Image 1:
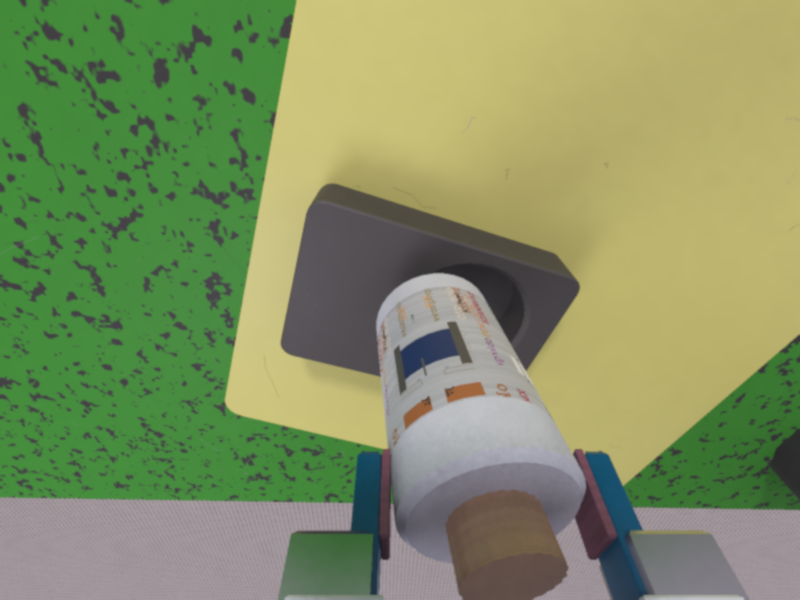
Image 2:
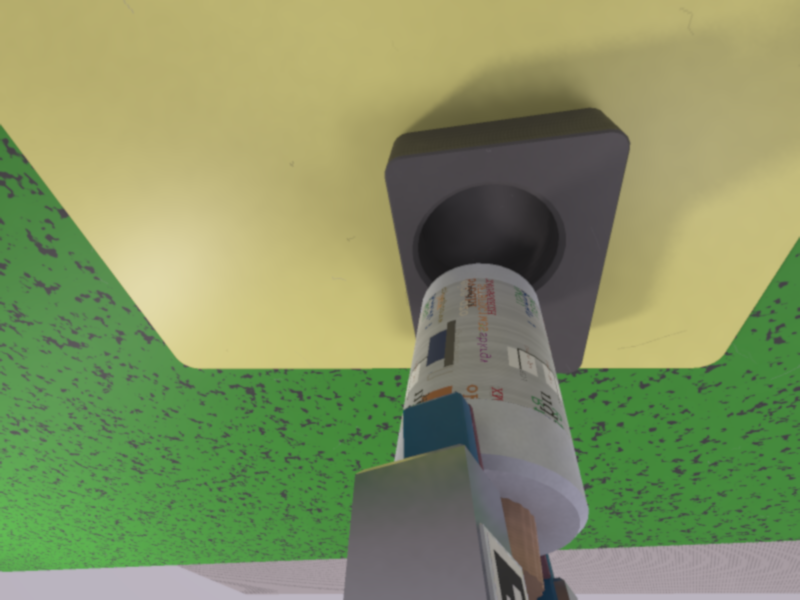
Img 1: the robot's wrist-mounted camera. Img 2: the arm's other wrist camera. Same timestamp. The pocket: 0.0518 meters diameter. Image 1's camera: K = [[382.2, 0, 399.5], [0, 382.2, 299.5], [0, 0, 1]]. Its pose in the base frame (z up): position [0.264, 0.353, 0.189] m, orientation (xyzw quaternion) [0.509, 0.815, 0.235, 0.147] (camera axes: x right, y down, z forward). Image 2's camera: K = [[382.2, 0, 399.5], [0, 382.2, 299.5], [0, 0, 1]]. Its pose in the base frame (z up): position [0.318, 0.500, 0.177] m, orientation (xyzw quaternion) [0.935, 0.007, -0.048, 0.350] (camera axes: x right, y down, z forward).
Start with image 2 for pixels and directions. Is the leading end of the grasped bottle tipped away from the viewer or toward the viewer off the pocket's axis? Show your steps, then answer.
If it were straight, the grasped bottle would be seen about 43° from end-on
It's seen about 37° from end-on
Its back end leans 43 - 37 = 6° toward the viewer, so its leading end points away from the viewer
Final answer: away
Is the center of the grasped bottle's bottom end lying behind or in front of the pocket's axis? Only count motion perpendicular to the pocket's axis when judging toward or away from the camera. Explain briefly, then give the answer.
Image 2: leading end at (478, 310), pocket at (486, 252)
Image 1: leading end at (431, 320), pocket at (464, 321)
Let g be the gap along the axis, d the offset away from image 2's camera, and s the offset to the right in image 2
s ≈ -5.2 mm
In image 2 it looks 21.1 mm out along the axis: 0.56 g + 0.83 d + 0.03 s = 21.1
In image 1 it looks -3.2 mm out along the axis: 0.59 g - 0.41 d + 0.69 s = -3.2
Solving: g = 12.6 mm, d = 17.1 mm
Final answer: behind
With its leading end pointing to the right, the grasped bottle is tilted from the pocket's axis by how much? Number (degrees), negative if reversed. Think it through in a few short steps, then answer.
Leading end at (478, 310)
50 mm back along its center line: (481, 419)
If it were straight, that would be at (489, 430)
The difference has a component of 6.4 px to the left
At about 3.66 px/mm, that's 6.4 / 3.66 = 1.7 mm
Its back end leans asin(1.7 / 50) = 2° that way, so its leading end points to the right
Final answer: 2
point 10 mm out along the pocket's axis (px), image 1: (468, 335)
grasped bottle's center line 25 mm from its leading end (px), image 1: (445, 363)
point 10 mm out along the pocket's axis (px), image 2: (488, 268)
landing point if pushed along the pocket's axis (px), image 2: (476, 289)
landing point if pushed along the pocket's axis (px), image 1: (429, 303)
